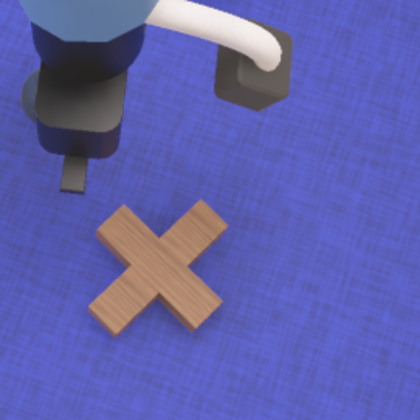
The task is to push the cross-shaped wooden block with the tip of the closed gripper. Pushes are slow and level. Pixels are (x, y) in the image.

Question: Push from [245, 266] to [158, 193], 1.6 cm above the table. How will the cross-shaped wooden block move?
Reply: It slides, and turns counterclockwise by about 45° (seen from above).
